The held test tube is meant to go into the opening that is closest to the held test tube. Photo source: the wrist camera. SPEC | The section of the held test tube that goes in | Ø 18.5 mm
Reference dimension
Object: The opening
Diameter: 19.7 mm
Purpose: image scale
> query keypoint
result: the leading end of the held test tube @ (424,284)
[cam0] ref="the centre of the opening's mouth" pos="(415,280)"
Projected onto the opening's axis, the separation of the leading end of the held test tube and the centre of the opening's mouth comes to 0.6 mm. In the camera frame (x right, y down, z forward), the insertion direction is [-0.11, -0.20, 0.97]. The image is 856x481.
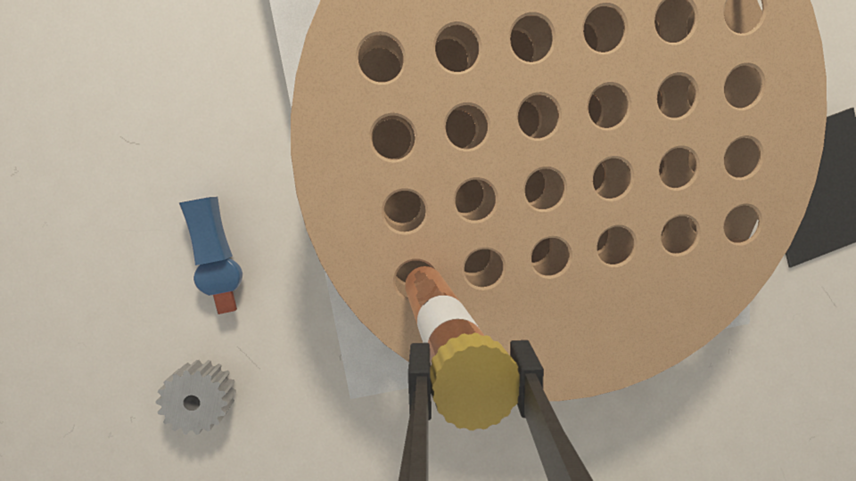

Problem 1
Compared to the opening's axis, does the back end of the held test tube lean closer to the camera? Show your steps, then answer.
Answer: Leading end at (424,284)
50 mm back along its center line: (441,318)
If it were straight, that would be at (437,325)
The difference has a component of 4.5 px closer to the camera
At about 2.51 px/mm, that's 4.5 / 2.51 = 1.8 mm
Its back end leans asin(1.8 / 50) = 2° that way, so its leading end points farther from the camera
Answer: Yes

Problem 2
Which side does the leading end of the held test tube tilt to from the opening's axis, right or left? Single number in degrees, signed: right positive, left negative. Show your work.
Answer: Leading end at (424,284)
50 mm back along its center line: (441,318)
If it were straight, that would be at (437,325)
The difference has a component of 6.0 px right
At about 2.69 px/mm, that's 6.0 / 2.69 = 2.2 mm
Its back end leans asin(2.2 / 50) = 3° that way, so its leading end points left
Answer: -3

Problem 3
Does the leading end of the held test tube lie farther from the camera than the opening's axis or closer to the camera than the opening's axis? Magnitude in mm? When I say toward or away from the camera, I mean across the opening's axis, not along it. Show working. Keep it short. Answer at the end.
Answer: Leading end at (424,284), opening at (415,280)
Gap along the axis ≈ 0.6 mm
Pushed straight in, it lands at (423,284)
Its miss has a component of 6.1 px farther from the camera
Scale that way ≈ 1.98 px/mm
Offset = 6.1 / 1.98 = 3.1 mm
Answer: Farther, 3.1 mm
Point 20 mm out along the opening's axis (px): (419,293)
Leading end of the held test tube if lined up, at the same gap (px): (415,280)
